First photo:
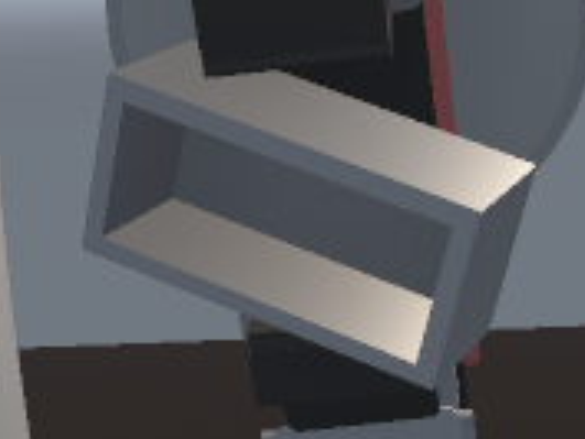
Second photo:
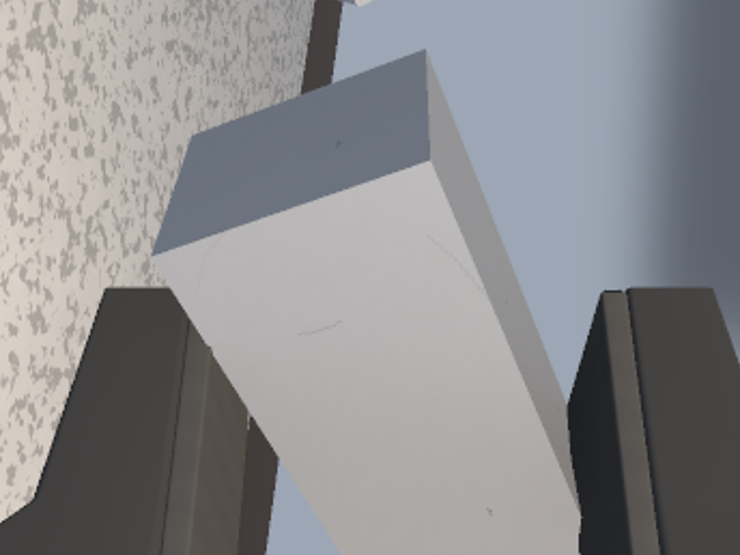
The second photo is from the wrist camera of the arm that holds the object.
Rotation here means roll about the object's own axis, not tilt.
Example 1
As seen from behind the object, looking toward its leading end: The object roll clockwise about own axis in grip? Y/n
no
